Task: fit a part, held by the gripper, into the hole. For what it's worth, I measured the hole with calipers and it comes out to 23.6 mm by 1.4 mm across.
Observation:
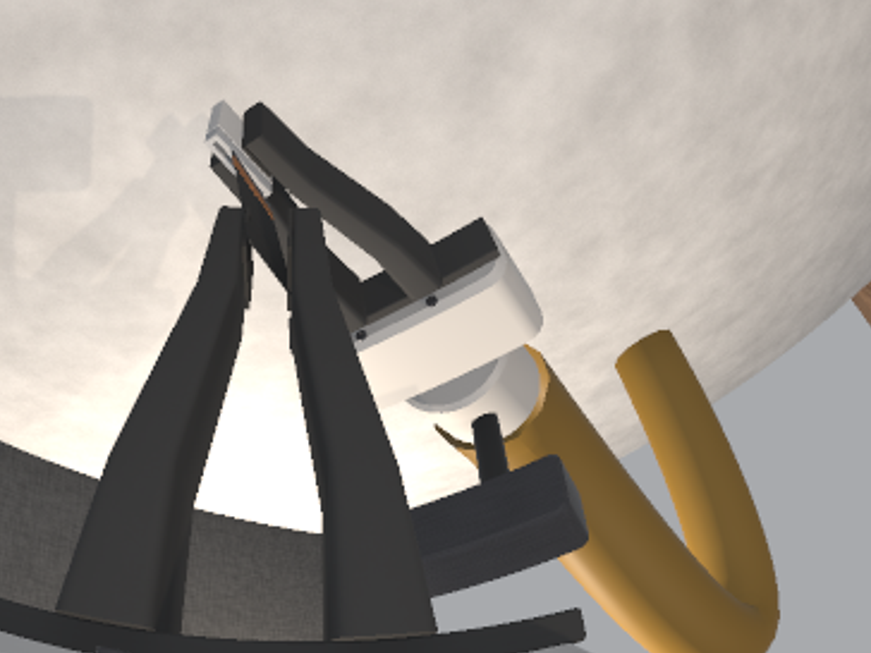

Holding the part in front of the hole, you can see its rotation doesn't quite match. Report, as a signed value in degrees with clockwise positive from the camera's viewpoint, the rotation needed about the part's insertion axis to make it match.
-8 degrees
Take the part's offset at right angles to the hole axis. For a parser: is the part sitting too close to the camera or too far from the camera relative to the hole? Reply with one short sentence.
It is too far from the camera.
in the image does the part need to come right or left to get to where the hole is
left
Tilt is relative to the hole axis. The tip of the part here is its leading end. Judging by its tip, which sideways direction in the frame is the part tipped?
Left
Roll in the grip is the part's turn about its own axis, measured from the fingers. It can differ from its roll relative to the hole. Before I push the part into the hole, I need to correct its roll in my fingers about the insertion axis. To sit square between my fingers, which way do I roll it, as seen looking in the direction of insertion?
Clockwise
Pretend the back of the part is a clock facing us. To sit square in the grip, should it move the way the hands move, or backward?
It should move the way the hands move, 29°.
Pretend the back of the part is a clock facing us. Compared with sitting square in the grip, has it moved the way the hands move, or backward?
It has moved backward, 29°.
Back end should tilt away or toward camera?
away
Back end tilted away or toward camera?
toward
